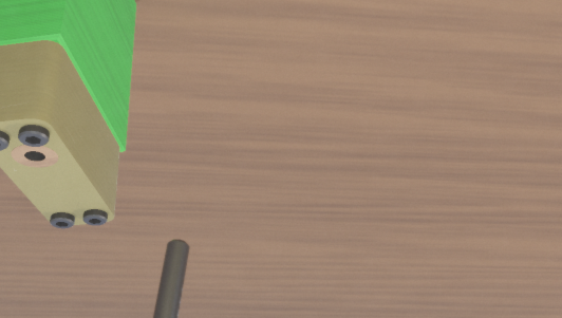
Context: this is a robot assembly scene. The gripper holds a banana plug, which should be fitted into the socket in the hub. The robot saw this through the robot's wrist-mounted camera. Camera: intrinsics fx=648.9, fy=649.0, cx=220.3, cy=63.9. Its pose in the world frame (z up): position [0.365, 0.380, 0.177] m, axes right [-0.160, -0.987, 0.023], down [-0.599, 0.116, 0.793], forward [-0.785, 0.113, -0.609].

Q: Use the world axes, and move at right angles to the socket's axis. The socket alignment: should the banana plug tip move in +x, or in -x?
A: -x
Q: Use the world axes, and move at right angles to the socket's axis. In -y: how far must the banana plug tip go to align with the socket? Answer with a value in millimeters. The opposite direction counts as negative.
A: -37.8
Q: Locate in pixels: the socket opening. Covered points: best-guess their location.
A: [34, 156]
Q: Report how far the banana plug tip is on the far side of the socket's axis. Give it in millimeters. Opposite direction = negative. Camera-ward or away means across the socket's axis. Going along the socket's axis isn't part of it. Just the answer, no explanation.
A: -28.4
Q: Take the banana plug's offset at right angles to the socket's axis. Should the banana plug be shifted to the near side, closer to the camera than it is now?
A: No
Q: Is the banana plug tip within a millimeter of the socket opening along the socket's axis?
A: no
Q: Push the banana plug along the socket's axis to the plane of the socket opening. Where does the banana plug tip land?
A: [181, 98]
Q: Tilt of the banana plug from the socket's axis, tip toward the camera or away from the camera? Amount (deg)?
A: 0.0 degrees
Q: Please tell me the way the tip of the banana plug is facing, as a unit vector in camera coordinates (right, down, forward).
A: [0.13, -0.77, 0.63]
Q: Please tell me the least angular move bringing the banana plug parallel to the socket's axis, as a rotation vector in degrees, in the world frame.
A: [8, -3, 0]
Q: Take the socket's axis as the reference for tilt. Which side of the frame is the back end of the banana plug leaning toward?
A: Left
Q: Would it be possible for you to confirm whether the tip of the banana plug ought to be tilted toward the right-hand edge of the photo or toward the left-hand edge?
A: It ought to be tilted toward the left-hand edge.
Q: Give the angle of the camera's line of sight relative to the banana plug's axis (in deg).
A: 66.8 degrees
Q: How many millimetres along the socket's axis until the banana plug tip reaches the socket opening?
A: 30.6 mm
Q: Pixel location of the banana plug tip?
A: [179, 242]
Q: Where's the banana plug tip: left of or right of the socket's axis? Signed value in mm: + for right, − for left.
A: 29.8
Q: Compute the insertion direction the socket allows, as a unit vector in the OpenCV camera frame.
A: [-0.02, -0.79, 0.61]
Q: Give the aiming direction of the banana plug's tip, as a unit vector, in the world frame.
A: [-0.05, -0.15, -0.99]
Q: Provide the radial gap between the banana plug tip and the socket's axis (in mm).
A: 41.2 mm
